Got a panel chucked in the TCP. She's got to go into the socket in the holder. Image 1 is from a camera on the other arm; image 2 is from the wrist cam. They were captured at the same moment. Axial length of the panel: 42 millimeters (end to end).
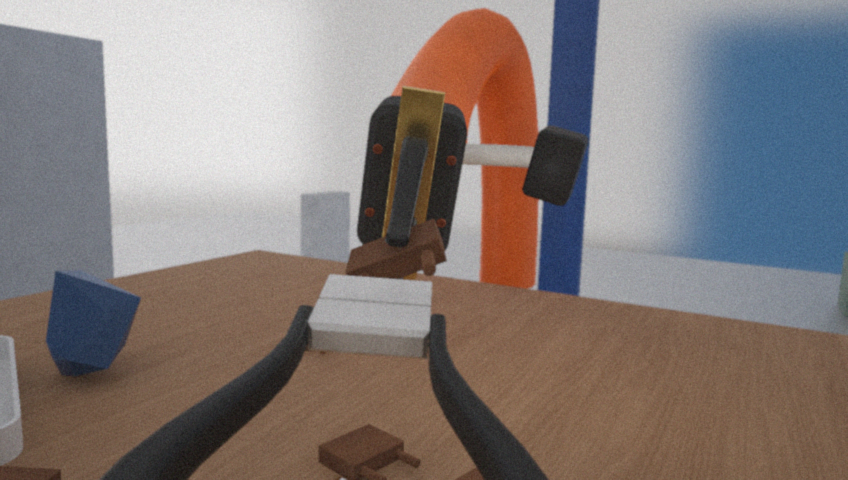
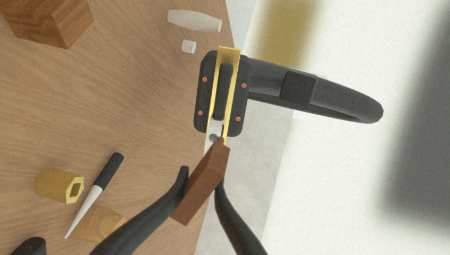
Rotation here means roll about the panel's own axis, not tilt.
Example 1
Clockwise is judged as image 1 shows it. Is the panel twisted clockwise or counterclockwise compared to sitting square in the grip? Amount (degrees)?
Counterclockwise, 29°

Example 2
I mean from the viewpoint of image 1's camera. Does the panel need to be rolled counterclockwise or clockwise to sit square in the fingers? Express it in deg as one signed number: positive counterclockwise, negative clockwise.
-29
